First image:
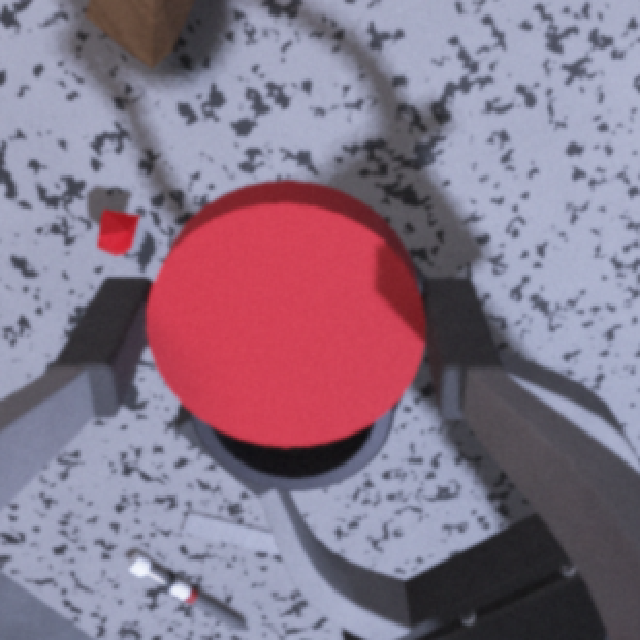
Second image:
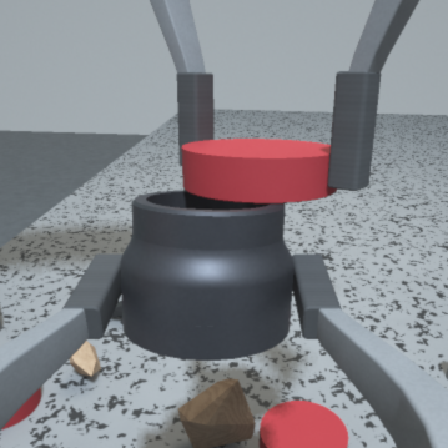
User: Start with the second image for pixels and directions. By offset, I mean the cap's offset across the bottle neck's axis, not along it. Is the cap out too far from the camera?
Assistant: Yes

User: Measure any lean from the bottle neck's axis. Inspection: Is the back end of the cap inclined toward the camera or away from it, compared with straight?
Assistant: The back end is inclined 5° toward the camera.

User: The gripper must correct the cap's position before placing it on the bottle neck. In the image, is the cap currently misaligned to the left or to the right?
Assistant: To the right
